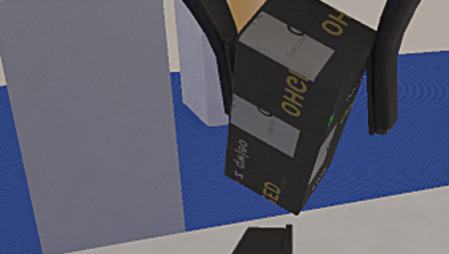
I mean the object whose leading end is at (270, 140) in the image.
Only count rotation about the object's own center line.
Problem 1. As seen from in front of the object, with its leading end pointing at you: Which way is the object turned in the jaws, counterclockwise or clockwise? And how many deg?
27.4° clockwise
